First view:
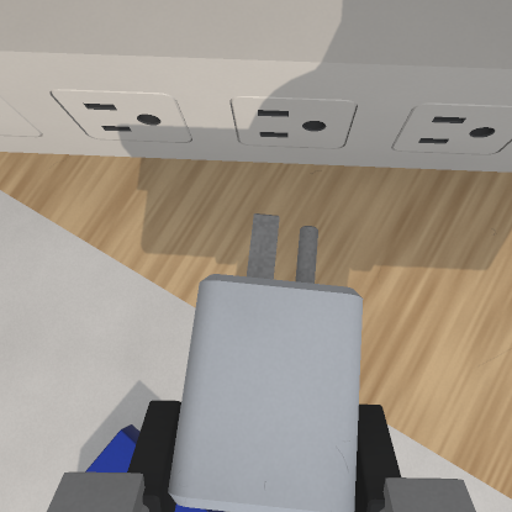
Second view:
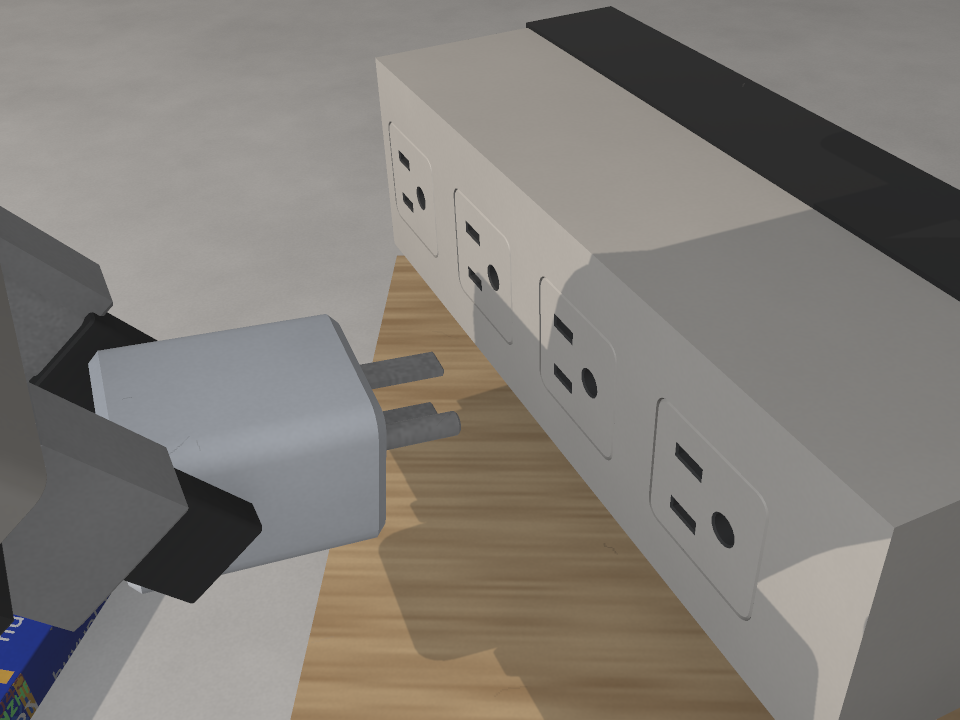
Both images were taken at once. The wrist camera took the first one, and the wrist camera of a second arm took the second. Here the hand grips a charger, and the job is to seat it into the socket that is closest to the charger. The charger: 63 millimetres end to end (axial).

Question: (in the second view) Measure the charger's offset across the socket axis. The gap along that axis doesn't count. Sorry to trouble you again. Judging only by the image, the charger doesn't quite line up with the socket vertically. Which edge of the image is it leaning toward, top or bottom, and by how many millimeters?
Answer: Top, 0.8 mm

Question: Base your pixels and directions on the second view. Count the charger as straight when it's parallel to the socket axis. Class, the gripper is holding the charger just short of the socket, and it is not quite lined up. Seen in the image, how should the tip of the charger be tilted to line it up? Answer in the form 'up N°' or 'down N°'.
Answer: up 6°

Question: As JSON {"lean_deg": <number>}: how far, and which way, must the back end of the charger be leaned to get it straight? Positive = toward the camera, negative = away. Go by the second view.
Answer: {"lean_deg": -2}

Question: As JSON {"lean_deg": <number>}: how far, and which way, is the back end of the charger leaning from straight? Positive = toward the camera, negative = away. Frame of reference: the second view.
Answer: {"lean_deg": 2}
